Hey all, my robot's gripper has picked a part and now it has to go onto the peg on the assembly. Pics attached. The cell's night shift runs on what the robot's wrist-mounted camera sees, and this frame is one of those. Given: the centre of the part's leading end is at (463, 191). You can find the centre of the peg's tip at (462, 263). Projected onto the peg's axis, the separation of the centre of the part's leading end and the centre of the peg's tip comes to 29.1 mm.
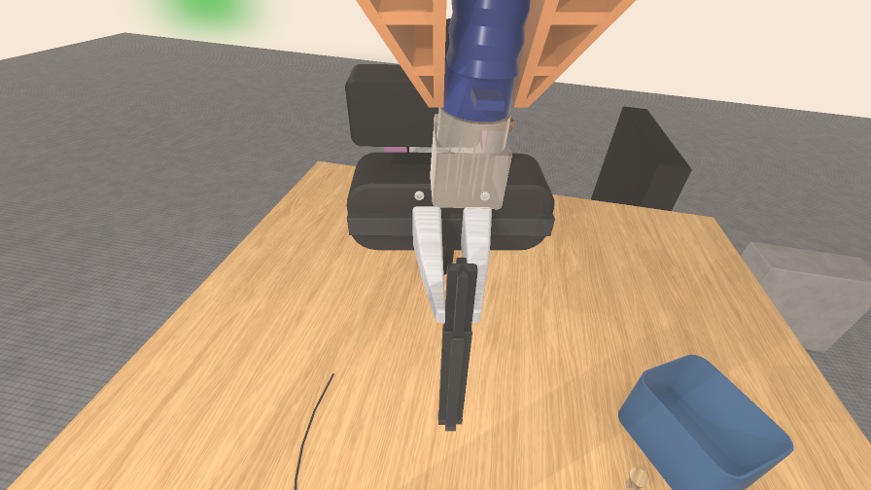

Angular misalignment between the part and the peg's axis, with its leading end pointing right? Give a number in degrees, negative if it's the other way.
-3.0
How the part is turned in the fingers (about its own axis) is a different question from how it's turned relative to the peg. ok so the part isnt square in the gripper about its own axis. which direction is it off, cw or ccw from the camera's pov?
ccw
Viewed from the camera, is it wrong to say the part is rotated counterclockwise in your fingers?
No
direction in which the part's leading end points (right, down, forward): [-0.07, 0.79, 0.61]
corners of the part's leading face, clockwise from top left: (429, 174), (491, 176), (502, 210), (432, 207)
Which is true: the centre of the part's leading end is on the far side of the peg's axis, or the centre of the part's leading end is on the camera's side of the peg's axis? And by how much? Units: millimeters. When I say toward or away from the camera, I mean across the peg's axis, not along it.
far side, 3.6 mm
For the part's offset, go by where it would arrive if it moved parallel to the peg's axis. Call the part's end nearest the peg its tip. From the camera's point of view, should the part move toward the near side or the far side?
Toward the near side.
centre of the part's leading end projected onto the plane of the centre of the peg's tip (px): (459, 257)
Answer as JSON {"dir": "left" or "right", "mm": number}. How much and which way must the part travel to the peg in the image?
{"dir": "right", "mm": 1.6}
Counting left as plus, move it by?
-1.6 mm
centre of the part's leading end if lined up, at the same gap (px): (468, 196)
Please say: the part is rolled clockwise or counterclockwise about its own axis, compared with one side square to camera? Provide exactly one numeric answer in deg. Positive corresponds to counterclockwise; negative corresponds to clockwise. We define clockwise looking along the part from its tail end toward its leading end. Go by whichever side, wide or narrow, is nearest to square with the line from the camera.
10.0
